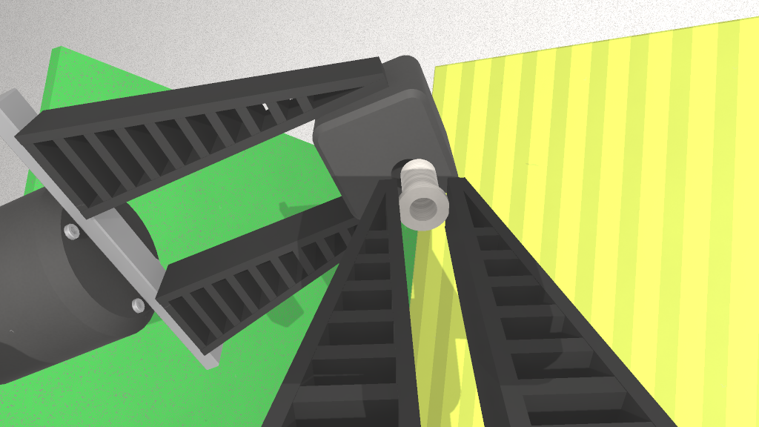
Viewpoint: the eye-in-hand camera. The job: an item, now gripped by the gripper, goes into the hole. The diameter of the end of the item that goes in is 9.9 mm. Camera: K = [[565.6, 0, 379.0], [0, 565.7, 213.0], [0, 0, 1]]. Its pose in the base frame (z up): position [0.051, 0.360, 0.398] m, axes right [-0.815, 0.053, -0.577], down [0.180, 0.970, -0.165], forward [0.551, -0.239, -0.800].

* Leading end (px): (418, 174)
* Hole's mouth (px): (408, 174)
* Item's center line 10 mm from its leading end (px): (420, 193)
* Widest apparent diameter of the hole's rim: 35 px
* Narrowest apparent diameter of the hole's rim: 30 px
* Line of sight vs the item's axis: 30°
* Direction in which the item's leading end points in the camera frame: [-0.02, -0.55, 0.83]
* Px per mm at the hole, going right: 3.4
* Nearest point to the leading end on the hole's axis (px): (410, 190)
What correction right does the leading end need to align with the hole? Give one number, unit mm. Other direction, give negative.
-3
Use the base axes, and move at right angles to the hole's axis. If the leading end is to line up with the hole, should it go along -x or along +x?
+x
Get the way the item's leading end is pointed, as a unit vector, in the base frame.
[0.37, -0.74, -0.57]
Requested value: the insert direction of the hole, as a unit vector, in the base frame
[0.38, -0.74, -0.56]
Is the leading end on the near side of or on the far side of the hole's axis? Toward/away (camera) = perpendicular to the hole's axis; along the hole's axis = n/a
Near side
